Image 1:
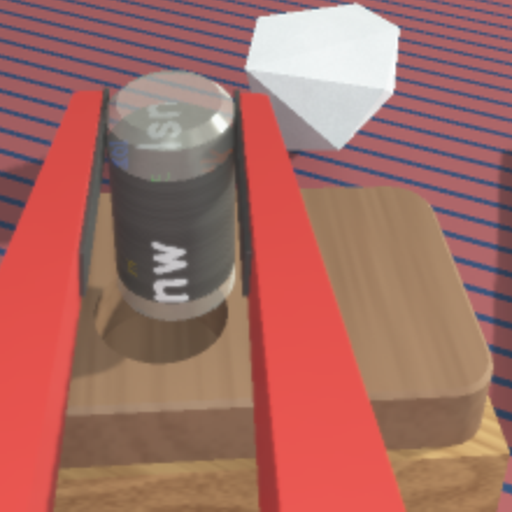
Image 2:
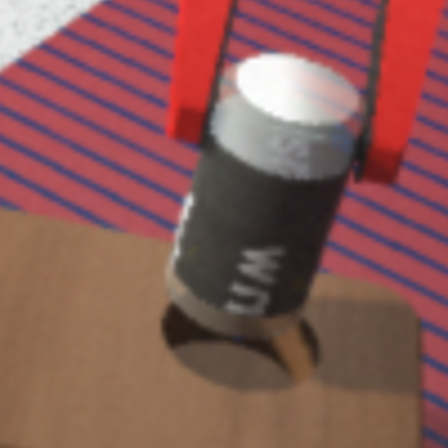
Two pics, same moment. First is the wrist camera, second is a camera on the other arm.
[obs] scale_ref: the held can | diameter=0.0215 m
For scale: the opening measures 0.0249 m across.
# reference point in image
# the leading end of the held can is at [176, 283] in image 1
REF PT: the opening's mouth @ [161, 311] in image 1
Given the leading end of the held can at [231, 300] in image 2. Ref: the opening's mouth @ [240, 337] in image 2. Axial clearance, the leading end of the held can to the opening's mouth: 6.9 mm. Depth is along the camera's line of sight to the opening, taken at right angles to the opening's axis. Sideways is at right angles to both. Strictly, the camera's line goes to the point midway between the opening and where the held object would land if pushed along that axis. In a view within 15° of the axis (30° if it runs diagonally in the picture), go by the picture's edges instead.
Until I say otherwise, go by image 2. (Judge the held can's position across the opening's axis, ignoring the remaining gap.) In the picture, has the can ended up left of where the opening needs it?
Yes
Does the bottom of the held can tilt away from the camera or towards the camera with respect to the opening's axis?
towards
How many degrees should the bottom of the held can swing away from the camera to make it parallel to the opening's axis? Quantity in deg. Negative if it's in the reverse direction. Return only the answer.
2
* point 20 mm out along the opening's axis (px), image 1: [163, 226]
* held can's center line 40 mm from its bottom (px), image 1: [169, 104]
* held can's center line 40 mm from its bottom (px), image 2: [296, 93]
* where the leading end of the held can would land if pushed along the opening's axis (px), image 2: [223, 333]
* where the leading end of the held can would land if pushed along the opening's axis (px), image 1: [176, 311]
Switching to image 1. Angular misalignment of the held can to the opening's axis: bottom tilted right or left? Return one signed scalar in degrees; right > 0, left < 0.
3
